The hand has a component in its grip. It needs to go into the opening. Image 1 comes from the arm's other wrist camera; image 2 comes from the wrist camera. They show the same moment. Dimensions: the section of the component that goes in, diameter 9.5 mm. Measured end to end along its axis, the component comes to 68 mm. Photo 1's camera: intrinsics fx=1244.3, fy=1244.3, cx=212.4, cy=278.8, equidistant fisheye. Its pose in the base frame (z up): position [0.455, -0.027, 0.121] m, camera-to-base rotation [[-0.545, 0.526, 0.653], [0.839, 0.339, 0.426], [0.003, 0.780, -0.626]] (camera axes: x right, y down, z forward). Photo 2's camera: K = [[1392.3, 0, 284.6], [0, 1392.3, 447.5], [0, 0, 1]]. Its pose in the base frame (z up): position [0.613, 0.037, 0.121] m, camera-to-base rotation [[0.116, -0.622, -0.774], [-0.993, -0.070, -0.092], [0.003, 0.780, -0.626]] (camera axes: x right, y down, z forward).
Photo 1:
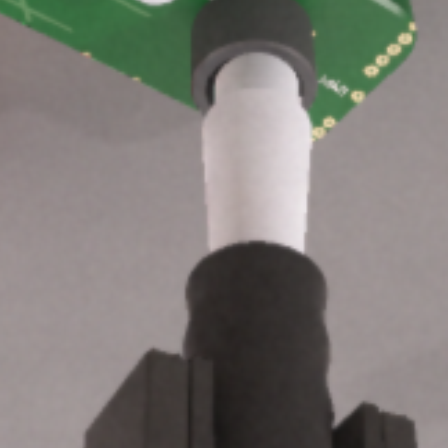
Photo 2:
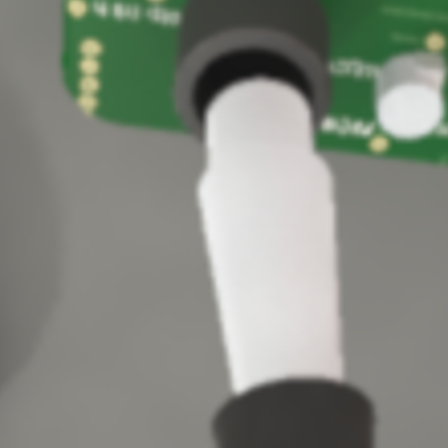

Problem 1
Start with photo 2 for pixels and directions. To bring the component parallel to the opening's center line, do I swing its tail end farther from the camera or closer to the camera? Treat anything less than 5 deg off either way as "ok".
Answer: Closer
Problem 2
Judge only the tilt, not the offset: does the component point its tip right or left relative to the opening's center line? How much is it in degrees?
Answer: Left, 5 deg
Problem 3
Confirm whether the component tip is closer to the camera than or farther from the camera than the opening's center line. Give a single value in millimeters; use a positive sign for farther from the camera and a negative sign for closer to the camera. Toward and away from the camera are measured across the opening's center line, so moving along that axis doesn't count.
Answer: 1.4
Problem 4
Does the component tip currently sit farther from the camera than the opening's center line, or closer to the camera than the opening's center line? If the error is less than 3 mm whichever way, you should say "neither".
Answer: neither
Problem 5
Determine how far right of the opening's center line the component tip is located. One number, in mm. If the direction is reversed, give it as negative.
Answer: 0.5
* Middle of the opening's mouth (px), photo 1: [254, 90]
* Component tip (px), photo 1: [256, 85]
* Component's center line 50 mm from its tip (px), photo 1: [256, 426]
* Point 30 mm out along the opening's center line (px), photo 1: [261, 297]
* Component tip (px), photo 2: [257, 117]
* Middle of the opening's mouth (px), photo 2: [252, 98]
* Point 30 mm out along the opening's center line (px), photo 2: [248, 336]
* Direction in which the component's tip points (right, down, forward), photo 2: [-0.09, -0.84, 0.53]
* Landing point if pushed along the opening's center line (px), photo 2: [257, 111]
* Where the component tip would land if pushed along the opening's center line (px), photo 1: [256, 81]
